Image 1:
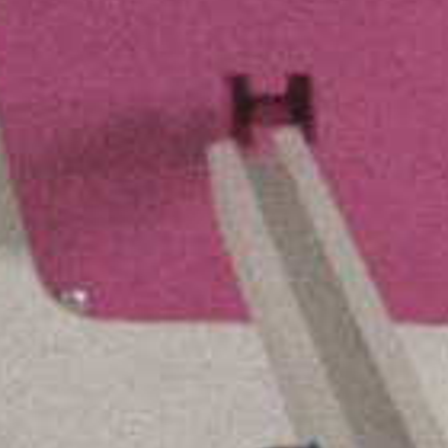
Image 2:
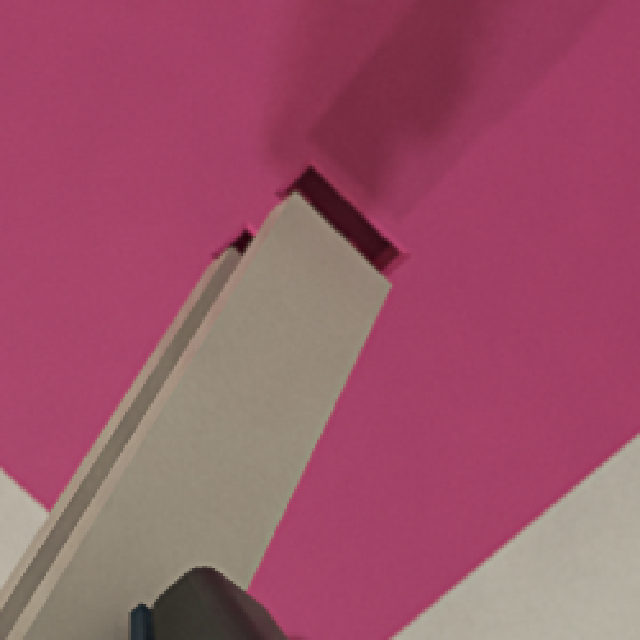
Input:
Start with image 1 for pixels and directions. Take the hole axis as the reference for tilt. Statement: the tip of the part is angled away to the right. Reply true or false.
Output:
false
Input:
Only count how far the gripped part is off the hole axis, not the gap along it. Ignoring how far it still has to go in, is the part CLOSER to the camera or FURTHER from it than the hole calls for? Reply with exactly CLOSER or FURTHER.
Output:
FURTHER
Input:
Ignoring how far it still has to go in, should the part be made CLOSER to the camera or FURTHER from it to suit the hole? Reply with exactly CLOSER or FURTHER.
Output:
CLOSER
